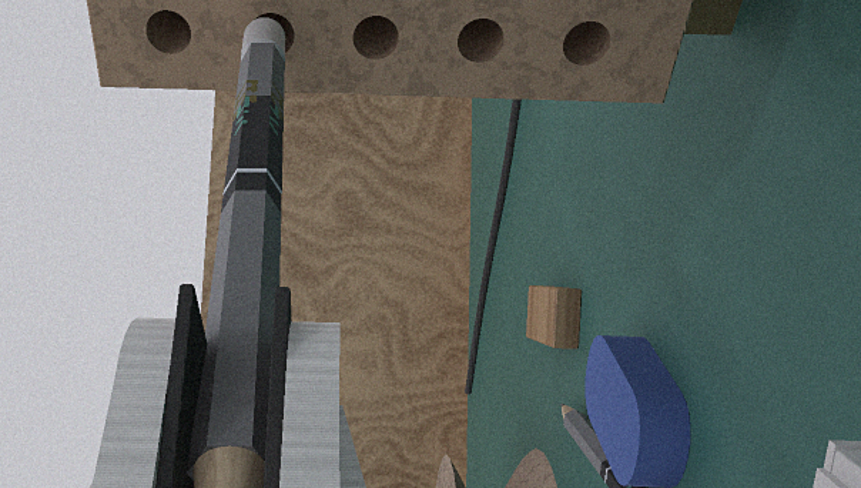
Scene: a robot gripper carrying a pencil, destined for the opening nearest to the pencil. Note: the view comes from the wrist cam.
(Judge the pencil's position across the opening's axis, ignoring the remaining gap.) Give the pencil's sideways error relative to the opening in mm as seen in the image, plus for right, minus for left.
-1.2 mm

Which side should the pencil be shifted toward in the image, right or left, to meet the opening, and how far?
Right, 1.2 mm

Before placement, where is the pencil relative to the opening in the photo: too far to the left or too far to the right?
It's too far to the left.

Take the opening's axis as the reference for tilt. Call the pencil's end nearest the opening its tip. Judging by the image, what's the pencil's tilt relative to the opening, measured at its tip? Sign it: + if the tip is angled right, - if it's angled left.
-3°

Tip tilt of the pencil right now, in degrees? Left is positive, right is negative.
+3°

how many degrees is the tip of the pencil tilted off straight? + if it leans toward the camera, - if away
-6°
